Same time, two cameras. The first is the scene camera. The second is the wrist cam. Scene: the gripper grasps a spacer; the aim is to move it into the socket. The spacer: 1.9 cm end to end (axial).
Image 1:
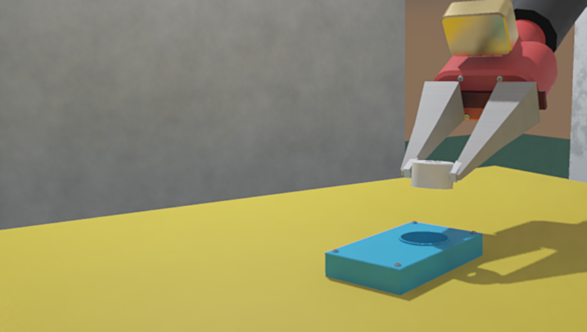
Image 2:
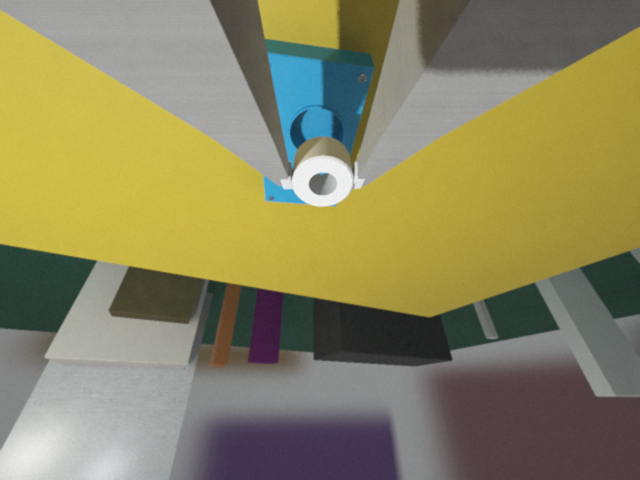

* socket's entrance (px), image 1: (424, 237)
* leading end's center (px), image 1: (431, 187)
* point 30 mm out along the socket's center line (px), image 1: (424, 198)
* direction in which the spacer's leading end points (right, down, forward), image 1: [-0.05, 1.00, 0.06]
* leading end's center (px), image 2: (322, 163)
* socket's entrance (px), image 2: (316, 134)
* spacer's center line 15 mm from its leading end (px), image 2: (322, 179)
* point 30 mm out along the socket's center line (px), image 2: (317, 164)
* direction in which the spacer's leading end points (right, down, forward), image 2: [-0.01, -0.75, 0.66]
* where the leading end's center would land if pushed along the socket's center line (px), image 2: (320, 124)
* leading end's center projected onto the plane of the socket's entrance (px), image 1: (431, 235)
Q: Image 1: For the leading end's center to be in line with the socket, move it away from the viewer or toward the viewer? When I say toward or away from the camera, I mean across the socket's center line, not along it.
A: toward
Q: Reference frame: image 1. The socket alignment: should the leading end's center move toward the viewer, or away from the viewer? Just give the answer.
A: toward
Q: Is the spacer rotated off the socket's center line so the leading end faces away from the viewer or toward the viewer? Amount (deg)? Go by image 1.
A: toward, 7°
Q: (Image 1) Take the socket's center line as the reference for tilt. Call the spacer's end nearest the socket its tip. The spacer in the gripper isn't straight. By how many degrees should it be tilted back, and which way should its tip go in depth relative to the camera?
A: 7°, tip away from the camera
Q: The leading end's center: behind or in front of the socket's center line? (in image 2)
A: in front
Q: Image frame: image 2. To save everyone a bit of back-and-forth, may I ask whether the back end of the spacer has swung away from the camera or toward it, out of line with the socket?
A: Toward
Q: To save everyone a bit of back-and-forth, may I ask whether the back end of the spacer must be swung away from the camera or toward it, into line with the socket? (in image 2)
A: Away
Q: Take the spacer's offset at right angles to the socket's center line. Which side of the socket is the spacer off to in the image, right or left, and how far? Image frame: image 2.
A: Right, 2.8 mm
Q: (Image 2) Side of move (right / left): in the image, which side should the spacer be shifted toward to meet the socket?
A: Left
